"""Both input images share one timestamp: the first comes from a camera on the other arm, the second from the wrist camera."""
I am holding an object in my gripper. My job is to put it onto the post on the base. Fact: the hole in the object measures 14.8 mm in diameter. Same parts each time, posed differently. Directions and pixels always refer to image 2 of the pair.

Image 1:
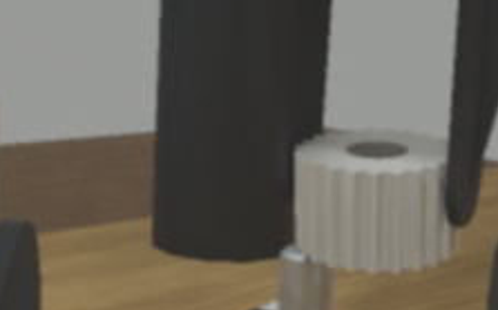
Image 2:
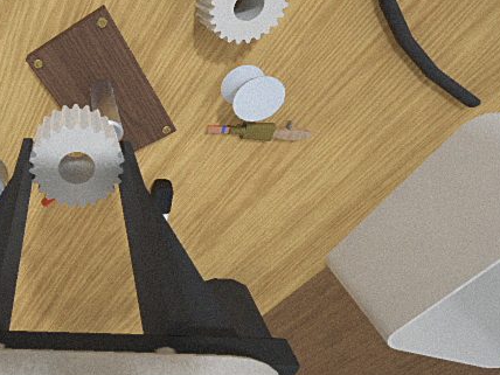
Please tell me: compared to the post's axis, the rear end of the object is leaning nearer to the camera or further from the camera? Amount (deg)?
Nearer, 7.4°

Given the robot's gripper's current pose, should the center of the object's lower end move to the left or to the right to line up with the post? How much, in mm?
Right, 16.1 mm

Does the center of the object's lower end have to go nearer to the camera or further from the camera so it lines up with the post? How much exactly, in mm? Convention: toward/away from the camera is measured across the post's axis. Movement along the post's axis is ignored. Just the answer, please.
Nearer, 0.7 mm

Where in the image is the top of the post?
(109, 134)

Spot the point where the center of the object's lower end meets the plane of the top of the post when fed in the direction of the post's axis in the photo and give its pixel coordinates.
(75, 138)

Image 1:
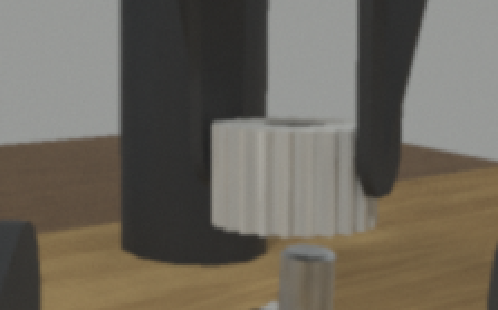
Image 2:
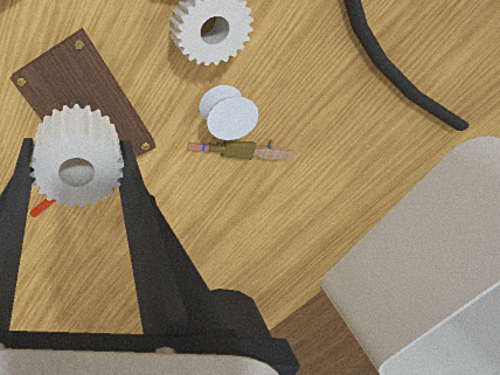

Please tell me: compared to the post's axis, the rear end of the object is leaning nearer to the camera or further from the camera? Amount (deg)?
Further, 1.9°

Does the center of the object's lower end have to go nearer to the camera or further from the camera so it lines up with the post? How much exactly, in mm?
Further, 10.4 mm

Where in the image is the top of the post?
(76, 149)

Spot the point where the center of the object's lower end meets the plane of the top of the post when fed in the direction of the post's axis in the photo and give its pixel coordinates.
(77, 131)

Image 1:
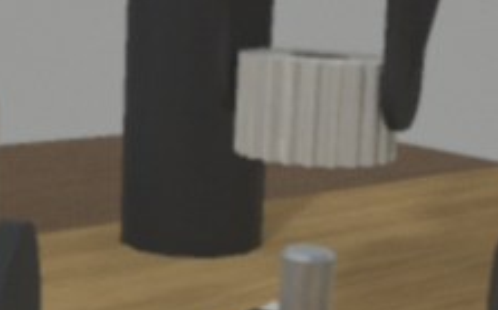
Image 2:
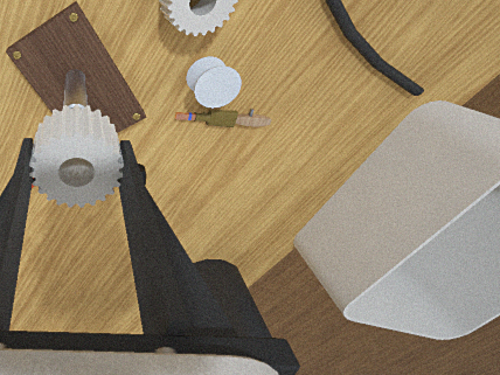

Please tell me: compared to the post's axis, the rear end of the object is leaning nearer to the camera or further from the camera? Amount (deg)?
0.0°

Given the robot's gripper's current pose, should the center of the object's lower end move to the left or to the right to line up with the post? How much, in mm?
0.0 mm

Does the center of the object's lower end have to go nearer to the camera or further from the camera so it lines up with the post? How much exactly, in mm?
0.0 mm

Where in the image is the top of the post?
(75, 116)

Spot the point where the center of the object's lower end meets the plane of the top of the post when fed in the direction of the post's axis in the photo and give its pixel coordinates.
(75, 116)

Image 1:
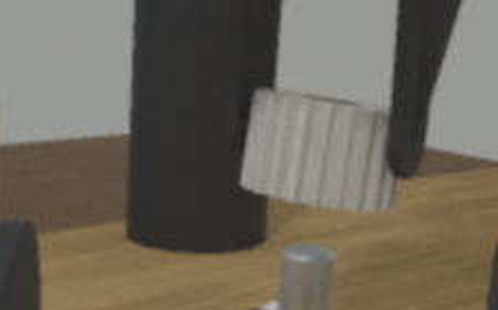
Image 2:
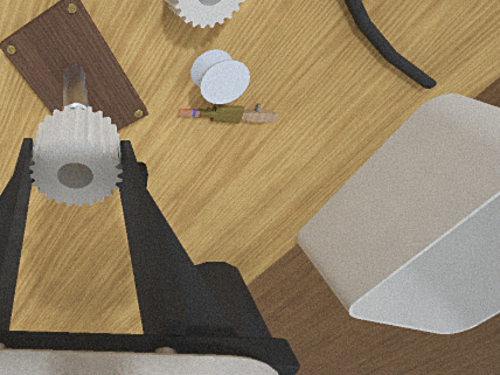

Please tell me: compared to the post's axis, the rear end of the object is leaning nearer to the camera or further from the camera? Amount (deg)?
Further, 4.8°

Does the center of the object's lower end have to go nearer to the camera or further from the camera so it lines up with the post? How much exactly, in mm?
Nearer, 4.8 mm

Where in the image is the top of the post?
(76, 116)

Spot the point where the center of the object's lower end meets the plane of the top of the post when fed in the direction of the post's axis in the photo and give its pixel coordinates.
(76, 124)
